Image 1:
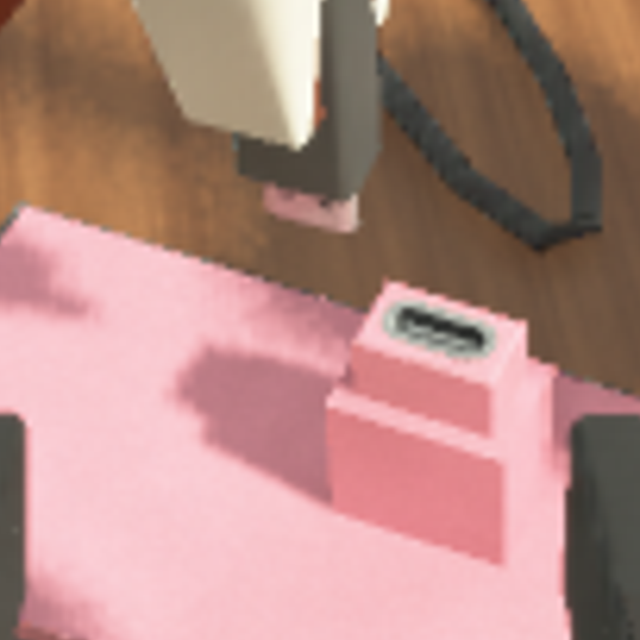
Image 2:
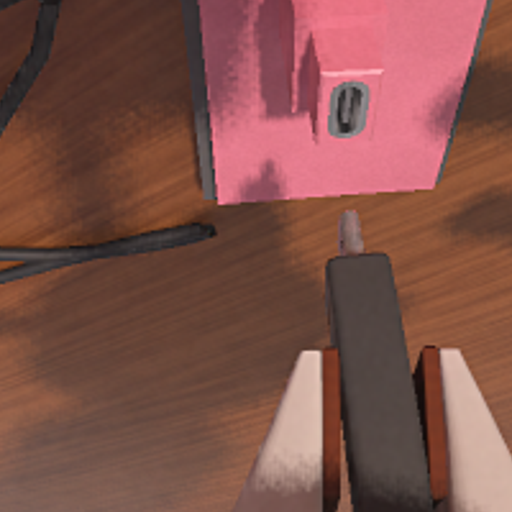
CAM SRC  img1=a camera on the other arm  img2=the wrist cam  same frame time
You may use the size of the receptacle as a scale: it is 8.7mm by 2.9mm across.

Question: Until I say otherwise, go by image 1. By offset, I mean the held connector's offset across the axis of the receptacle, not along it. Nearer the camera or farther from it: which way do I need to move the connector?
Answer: Nearer the camera.

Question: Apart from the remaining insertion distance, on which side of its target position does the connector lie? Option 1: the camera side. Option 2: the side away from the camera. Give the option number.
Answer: 2

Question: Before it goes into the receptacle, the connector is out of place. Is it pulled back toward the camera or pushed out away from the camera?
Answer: Pushed out

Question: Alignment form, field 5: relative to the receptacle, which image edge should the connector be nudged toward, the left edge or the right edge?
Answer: Right edge

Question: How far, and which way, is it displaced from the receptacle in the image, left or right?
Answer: 10.4 mm left
